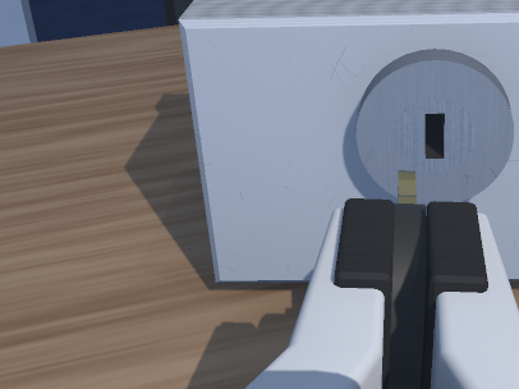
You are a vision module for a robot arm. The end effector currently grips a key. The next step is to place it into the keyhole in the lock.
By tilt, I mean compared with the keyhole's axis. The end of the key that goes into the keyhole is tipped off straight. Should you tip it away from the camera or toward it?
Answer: toward

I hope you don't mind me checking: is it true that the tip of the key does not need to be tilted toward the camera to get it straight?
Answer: No

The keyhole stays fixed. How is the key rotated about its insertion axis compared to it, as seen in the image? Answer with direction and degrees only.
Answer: clockwise 3.3 degrees

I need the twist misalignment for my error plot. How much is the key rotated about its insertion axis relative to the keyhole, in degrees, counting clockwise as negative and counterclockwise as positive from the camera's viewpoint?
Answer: -3.3°

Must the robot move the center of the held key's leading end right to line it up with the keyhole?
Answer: Yes

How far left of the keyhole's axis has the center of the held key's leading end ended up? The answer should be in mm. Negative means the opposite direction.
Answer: 4.5

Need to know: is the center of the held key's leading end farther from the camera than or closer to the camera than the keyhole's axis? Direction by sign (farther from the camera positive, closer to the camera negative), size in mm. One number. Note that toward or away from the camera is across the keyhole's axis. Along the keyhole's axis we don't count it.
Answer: -0.2

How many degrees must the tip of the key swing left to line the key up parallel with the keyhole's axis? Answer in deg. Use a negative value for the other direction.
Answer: -0.7

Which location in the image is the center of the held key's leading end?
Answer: (406, 177)

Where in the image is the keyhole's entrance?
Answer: (434, 136)

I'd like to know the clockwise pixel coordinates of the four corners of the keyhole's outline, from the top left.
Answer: (425, 113), (444, 113), (444, 158), (425, 158)

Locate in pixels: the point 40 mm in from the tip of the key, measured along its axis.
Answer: (406, 323)

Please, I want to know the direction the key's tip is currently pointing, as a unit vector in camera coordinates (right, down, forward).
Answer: [0.03, -0.46, 0.89]

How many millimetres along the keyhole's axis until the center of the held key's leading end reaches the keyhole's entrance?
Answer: 15.9 mm

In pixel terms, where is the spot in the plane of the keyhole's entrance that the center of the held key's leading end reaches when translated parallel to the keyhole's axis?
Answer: (407, 135)

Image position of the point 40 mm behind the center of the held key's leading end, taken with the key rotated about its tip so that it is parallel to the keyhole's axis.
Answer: (402, 333)

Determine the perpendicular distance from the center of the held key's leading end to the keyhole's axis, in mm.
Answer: 4.5 mm
